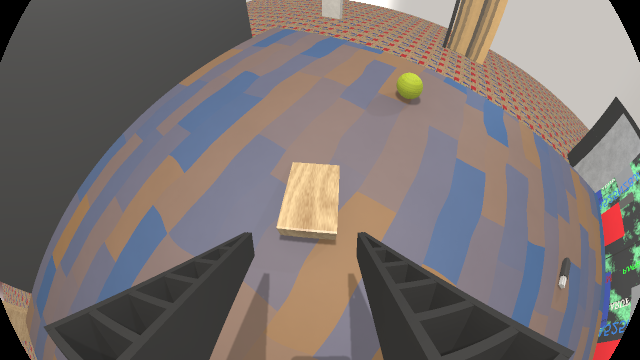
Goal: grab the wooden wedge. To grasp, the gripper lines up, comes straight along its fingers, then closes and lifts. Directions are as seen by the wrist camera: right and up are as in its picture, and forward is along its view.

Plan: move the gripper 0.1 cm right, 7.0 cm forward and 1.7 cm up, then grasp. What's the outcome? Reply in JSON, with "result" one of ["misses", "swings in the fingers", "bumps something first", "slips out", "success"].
{"result": "success"}
